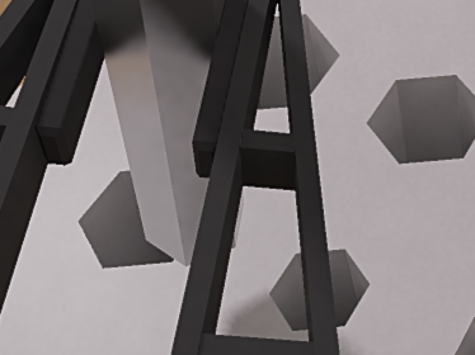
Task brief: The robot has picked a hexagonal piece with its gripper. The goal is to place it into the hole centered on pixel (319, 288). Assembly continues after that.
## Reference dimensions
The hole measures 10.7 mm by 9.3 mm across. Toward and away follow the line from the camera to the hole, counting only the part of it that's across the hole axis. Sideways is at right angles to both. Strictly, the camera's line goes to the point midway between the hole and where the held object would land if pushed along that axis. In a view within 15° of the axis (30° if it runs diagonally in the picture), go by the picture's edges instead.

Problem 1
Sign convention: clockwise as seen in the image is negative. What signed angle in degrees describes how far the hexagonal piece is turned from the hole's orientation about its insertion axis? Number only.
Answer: 24
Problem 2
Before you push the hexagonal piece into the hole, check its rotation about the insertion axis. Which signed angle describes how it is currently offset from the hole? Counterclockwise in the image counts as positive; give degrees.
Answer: +24°
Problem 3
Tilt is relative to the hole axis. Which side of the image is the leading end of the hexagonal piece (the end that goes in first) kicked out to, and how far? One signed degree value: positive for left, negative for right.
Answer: 7°
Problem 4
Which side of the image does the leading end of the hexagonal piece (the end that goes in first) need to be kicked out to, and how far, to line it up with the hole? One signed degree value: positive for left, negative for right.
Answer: -7°
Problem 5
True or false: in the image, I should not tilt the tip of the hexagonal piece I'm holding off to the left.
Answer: True
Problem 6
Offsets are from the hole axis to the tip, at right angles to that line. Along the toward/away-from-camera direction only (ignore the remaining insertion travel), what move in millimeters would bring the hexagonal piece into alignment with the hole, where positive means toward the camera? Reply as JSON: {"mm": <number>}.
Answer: {"mm": 5.9}
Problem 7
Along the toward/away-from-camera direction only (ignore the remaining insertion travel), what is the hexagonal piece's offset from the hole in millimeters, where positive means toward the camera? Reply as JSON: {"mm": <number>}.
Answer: {"mm": -5.9}
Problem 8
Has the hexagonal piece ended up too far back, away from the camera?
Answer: Yes
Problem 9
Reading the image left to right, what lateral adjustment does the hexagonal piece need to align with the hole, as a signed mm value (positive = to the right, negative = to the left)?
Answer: +9.4 mm
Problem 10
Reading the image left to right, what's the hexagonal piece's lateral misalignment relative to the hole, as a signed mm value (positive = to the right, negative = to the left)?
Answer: -9.4 mm
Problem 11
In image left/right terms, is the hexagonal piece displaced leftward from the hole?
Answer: Yes
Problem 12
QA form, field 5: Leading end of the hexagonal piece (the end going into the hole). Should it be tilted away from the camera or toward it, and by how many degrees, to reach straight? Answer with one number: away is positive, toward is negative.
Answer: -8°
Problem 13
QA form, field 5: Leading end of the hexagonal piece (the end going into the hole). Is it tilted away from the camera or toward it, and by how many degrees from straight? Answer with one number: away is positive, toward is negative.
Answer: 8°
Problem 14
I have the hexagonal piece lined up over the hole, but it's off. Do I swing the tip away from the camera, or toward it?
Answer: Toward the camera.
